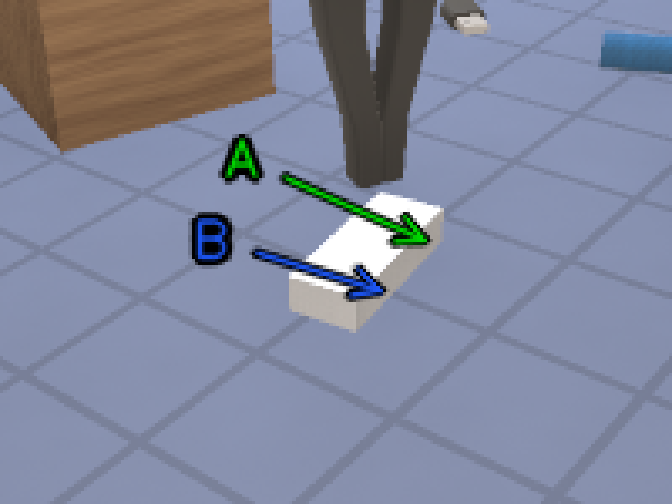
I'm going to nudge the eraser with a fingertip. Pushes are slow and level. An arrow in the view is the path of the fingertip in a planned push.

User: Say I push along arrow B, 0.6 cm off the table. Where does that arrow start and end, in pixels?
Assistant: From [256, 253] to [380, 290]

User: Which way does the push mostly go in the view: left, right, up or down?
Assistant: right

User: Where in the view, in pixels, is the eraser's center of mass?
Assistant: [368, 257]

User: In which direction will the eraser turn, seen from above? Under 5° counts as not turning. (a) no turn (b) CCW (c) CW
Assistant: b
